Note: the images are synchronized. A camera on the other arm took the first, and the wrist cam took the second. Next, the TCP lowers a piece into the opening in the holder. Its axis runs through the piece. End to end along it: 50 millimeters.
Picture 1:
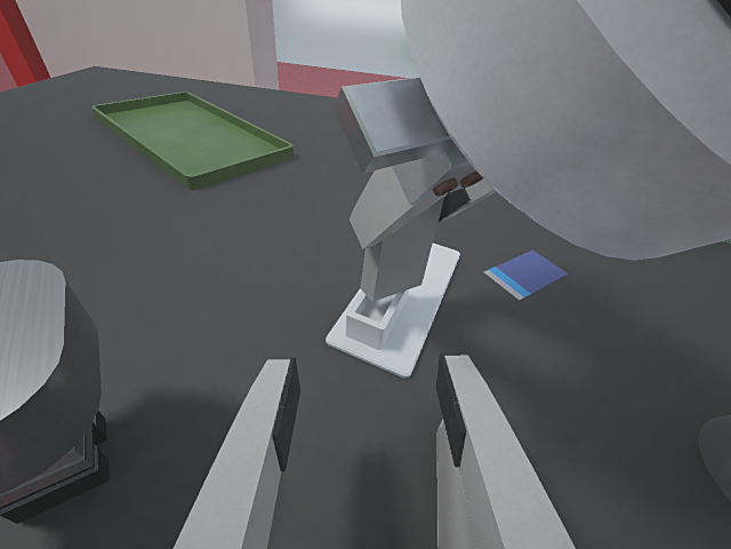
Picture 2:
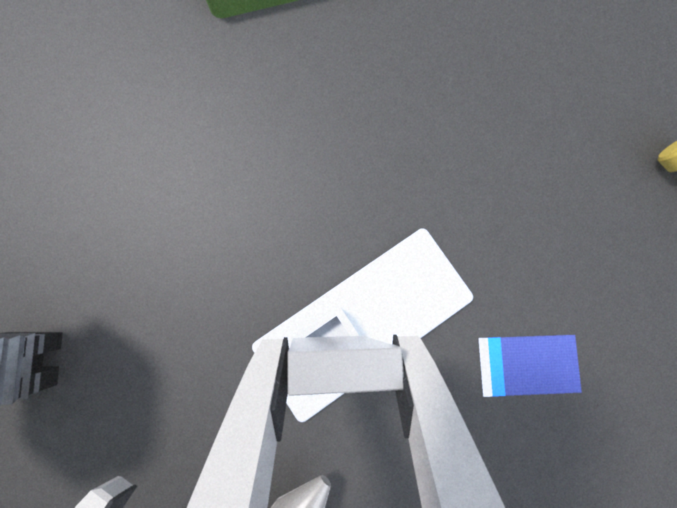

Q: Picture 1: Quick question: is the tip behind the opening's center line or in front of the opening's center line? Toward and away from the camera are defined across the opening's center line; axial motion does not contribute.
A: Behind

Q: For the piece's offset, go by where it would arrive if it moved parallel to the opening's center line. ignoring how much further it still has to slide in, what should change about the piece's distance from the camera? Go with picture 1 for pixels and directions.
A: make it closer

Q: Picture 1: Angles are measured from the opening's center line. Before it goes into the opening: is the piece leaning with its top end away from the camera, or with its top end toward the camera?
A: away

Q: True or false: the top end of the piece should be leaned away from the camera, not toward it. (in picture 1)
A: False

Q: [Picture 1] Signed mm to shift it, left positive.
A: 4 mm

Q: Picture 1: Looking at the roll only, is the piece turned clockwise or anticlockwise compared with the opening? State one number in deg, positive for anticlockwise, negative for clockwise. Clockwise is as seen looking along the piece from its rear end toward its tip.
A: -33

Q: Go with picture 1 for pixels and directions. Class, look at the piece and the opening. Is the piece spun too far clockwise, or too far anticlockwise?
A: clockwise

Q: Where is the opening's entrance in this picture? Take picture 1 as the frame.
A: [380, 295]

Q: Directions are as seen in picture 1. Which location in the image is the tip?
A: [391, 287]

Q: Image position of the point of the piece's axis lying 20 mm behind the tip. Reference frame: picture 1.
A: [398, 250]

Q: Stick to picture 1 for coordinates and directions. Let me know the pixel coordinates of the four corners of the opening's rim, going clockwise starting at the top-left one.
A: [381, 271], [404, 279], [380, 322], [354, 312]

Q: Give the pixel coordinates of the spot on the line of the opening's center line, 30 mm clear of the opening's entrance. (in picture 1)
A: [388, 242]

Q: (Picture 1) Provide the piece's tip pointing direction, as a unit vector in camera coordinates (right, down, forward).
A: [-0.11, 0.82, 0.57]

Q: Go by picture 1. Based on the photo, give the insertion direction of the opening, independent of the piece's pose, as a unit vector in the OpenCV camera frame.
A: [-0.08, 0.75, 0.65]

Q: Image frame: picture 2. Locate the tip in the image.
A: [328, 349]

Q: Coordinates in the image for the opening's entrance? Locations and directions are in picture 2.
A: [313, 349]

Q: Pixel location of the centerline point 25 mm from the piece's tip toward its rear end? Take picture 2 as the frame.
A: [335, 357]

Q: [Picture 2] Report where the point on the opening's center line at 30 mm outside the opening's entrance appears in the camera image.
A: [309, 366]

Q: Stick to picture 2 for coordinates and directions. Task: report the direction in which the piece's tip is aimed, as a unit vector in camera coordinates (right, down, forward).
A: [-0.12, 0.19, 0.98]

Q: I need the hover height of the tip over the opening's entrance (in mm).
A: 2 mm

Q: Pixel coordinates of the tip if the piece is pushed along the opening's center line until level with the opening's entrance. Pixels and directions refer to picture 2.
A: [328, 348]

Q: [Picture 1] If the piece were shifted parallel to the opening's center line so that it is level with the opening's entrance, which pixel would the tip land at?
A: [391, 290]
